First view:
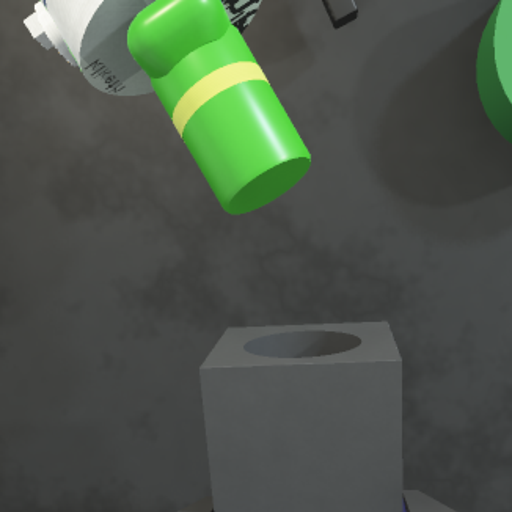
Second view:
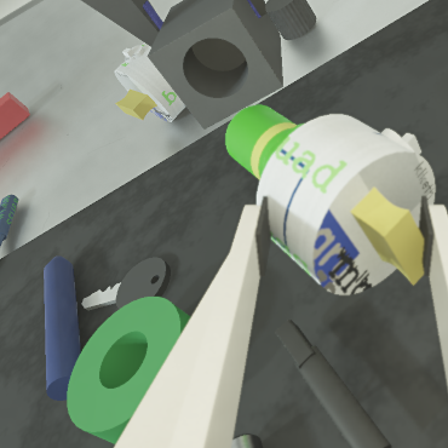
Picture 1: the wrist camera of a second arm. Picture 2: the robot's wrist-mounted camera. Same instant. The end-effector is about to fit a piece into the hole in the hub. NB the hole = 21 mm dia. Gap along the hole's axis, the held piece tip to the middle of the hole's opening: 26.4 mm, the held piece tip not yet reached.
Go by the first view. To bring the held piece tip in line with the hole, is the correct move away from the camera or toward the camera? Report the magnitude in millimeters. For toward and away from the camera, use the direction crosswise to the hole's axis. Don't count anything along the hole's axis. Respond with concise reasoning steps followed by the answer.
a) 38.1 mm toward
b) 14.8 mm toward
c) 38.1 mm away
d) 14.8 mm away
The first view: tip at (269, 186), hole at (302, 343)
The second view: tip at (251, 133), hole at (215, 68)
Let g be the gap along the axis, d the offset away from the first view's camera, and s the offset to the right in the first view
s ≈ -4.4 mm
In the first view it looks 29.0 mm out along the axis: 0.98 g + 0.22 d = 29.0
In the second view it looks 14.0 mm across the axis (right is positive): 0.75 d - 0.66 s = 14.0
Solving: g = 26.3 mm, d = 14.8 mm
Answer: b

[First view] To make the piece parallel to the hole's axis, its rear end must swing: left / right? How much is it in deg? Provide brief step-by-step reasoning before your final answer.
Tip at (269, 186)
30 mm back along its center line: (186, 44)
If it were straight, that would be at (257, 1)
The difference has a component of 76.8 px left
At about 5.66 px/mm, that's 76.8 / 5.66 = 13.6 mm
Its rear end leans asin(13.6 / 30) = 27° that way, so its tip points right
Answer: Right, 27°

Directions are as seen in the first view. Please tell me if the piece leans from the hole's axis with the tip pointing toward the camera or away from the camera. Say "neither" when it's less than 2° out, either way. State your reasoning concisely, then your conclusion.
If it were straight, the piece would be seen about 89° from end-on
It's seen about 107° from end-on
Its rear end leans 107 - 89 = 18° away from the camera, so its tip points toward the camera
Answer: Toward
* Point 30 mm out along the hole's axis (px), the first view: (292, 163)
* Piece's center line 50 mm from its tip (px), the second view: (358, 211)
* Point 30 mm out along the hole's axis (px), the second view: (207, 109)
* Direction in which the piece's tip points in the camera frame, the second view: [-0.63, -0.43, 0.65]
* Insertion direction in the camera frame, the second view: [-0.12, -0.54, 0.83]
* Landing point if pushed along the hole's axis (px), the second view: (253, 95)
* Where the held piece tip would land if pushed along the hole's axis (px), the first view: (278, 328)

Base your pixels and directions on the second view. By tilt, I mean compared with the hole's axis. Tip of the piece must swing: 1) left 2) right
2

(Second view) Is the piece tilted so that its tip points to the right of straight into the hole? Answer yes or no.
no
